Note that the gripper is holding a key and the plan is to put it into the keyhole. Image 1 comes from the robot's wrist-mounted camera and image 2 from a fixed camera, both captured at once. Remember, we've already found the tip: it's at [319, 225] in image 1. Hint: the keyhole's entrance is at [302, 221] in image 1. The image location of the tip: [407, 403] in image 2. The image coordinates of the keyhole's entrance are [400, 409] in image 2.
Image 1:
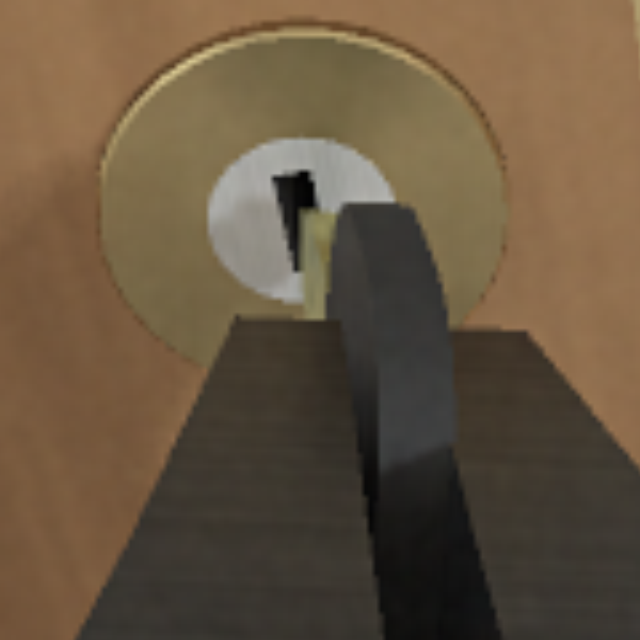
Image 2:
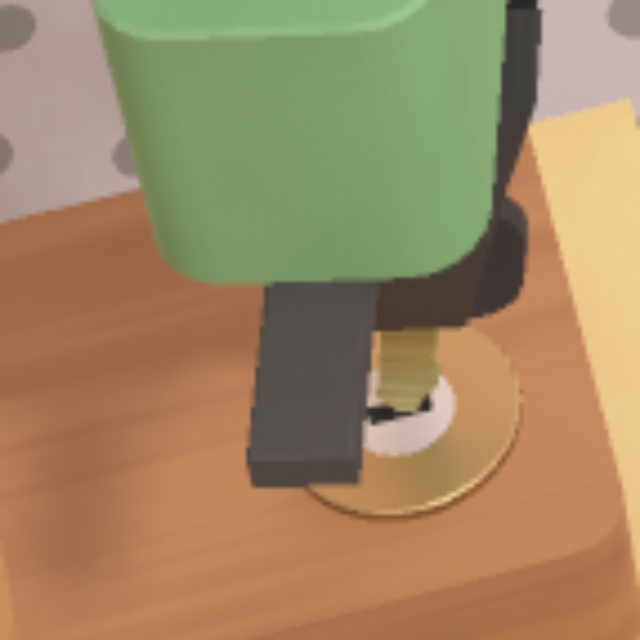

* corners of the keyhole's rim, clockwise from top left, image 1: [271, 176], [310, 169], [332, 265], [294, 271]
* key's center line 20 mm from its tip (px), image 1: [346, 341]
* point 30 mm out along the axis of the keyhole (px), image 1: [305, 478]
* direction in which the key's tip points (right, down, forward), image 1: [-0.05, -0.26, 0.96]
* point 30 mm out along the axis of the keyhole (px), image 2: [369, 270]
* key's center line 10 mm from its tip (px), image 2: [410, 361]
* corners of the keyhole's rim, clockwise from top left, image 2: [365, 408], [429, 391], [434, 409], [369, 426]
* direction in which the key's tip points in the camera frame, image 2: [-0.14, 0.67, 0.73]
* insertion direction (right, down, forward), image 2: [0.03, 0.72, 0.70]
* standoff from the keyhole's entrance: 2.9 mm
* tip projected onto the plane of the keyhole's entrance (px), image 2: [410, 416]
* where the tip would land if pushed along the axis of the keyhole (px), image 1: [318, 205]
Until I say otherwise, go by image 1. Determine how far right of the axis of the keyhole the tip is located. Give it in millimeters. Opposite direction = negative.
1.2
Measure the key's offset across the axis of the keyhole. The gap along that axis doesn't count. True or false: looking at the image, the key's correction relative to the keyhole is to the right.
False
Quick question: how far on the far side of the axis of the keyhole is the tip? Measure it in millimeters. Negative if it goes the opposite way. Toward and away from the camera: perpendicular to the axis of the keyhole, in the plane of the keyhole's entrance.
-1.3
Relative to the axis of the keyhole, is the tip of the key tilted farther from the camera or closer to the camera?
farther
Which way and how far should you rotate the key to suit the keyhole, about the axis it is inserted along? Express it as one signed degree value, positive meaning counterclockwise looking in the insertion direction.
+14.8°
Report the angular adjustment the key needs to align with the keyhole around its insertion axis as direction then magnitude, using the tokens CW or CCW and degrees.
CCW 14.8
